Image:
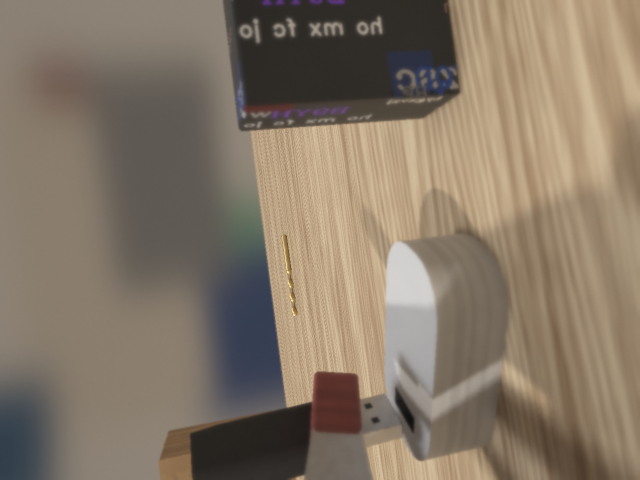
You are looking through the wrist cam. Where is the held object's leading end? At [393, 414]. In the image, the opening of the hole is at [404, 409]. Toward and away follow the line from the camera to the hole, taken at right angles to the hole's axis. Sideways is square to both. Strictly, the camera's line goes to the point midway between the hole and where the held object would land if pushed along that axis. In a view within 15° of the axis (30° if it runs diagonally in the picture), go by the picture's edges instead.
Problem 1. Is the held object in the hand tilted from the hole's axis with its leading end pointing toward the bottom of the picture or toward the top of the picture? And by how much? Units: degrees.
Up, 2°
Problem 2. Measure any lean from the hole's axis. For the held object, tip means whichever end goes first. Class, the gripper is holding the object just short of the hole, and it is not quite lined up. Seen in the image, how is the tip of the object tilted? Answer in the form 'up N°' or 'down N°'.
up 2°
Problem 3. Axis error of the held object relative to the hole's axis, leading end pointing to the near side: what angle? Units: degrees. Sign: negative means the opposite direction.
2
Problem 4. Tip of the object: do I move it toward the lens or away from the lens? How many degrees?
Away from the lens, 2°
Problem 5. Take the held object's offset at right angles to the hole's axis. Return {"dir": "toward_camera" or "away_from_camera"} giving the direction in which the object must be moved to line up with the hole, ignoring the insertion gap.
{"dir": "away_from_camera"}
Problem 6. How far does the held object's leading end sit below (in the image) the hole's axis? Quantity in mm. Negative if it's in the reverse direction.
0.6
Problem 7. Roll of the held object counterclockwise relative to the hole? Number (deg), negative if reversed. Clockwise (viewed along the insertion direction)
0
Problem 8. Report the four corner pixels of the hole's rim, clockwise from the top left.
[395, 386], [414, 418], [413, 434], [395, 402]
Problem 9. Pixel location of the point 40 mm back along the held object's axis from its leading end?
[234, 455]
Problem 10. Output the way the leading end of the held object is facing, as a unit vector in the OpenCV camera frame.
[0.96, -0.17, 0.22]
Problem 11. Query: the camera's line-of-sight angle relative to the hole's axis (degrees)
72°
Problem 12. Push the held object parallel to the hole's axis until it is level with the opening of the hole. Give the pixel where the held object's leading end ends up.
[407, 411]
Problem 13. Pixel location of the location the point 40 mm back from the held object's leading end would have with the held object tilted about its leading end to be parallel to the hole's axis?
[233, 448]
